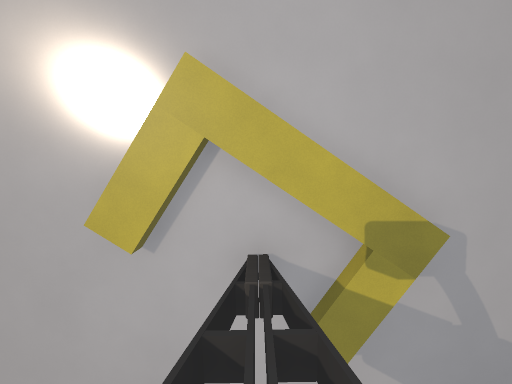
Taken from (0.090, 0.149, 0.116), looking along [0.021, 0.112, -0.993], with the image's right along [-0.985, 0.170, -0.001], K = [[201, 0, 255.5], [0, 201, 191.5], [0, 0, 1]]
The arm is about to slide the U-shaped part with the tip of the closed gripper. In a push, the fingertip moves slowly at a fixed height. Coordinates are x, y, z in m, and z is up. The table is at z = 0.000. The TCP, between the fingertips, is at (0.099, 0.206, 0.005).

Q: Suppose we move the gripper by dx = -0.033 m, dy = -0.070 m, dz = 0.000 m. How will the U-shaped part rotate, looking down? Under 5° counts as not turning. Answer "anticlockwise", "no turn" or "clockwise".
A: no turn

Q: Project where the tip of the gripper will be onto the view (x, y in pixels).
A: (297, 137)
